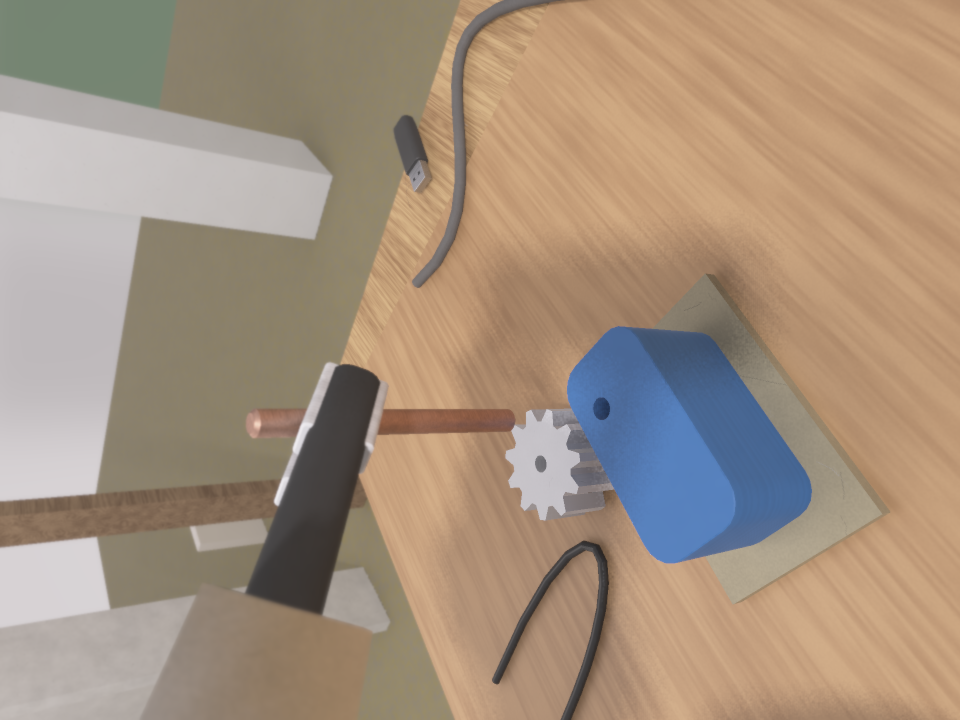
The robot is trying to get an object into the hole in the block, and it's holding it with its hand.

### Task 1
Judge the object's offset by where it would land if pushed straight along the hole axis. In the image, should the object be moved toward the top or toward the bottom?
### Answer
Top

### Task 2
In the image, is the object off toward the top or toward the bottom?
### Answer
Bottom

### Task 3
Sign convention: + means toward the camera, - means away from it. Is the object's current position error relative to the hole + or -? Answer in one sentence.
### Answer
The error is +.

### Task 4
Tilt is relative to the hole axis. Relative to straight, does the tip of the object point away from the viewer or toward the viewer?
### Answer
away

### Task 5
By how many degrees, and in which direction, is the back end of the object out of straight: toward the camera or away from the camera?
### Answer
3°, toward the camera
